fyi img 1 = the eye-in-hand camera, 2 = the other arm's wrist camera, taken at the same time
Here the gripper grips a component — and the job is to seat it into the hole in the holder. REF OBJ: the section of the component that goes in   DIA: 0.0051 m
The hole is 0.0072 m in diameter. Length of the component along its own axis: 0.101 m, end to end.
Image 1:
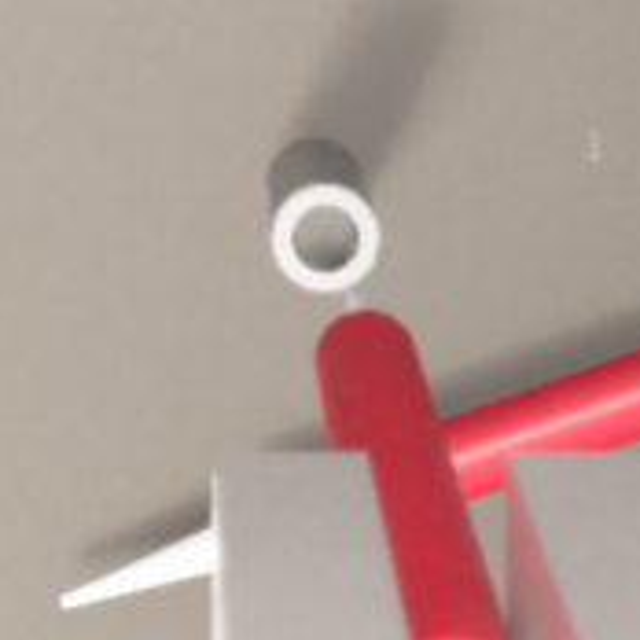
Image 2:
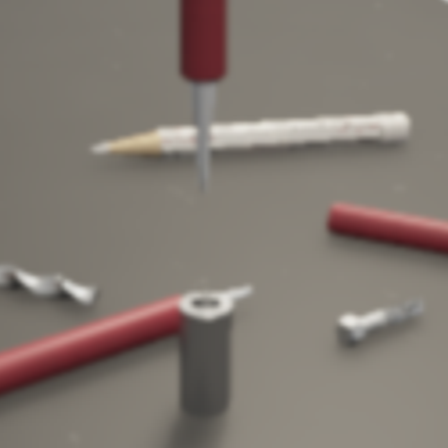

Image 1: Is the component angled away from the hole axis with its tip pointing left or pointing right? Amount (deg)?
0 degrees
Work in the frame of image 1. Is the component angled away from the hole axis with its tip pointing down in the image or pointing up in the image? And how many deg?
0 degrees
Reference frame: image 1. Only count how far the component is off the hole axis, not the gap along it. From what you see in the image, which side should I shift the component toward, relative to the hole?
The left
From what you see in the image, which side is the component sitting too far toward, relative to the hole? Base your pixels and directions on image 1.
The right
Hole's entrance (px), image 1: (325, 238)
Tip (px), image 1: (349, 294)
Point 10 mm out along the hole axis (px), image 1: (330, 261)
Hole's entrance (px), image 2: (205, 303)
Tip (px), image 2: (203, 191)
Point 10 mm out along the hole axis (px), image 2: (206, 259)
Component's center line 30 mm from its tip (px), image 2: (203, 33)
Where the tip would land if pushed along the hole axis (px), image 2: (202, 304)
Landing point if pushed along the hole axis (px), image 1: (335, 235)
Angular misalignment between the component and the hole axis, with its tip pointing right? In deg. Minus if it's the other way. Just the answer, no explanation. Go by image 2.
0
